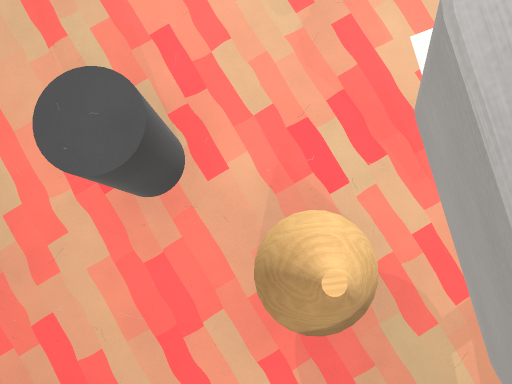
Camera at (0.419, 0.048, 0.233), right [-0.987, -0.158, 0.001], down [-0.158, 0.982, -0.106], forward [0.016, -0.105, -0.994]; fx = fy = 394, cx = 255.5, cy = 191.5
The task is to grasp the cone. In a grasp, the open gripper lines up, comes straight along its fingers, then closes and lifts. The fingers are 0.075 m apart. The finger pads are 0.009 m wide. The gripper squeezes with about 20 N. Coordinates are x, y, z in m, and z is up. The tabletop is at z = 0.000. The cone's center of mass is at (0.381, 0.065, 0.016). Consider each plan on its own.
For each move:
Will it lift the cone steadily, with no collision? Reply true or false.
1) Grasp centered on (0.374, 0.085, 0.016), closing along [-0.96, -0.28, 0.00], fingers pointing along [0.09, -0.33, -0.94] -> false
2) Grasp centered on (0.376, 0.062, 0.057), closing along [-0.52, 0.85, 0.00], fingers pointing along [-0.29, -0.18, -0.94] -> false
